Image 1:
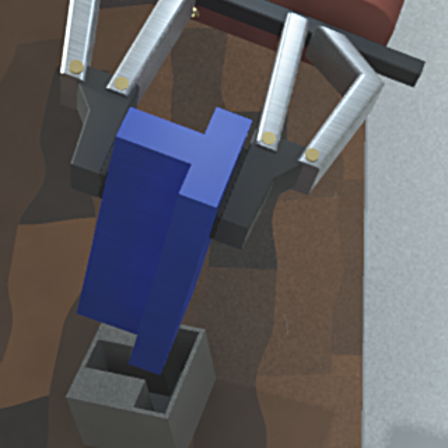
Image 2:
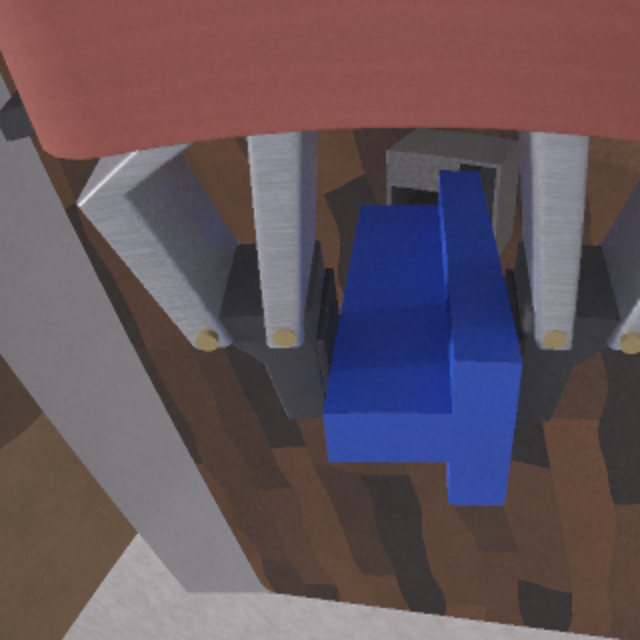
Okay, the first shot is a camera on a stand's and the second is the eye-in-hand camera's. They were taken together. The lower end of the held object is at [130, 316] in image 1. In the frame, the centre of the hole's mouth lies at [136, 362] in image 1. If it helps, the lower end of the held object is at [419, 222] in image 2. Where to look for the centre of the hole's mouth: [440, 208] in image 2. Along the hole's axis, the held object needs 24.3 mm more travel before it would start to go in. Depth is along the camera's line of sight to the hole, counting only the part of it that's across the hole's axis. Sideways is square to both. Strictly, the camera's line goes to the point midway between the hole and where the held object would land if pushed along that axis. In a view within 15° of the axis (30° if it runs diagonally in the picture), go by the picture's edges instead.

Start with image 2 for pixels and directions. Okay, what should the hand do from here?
Tilt the held object's back end 18° left, pivoting on its tip. Move the held object 4.1 mm down in the image. Then push it straight in.
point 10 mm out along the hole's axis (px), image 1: [132, 347]
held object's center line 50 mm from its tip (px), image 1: [150, 244]
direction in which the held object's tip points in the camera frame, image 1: [-0.31, 0.60, 0.74]
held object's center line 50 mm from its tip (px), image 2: [419, 293]
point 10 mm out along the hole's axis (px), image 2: [432, 218]
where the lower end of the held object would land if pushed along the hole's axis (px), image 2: [441, 198]
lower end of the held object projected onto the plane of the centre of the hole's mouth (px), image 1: [140, 353]
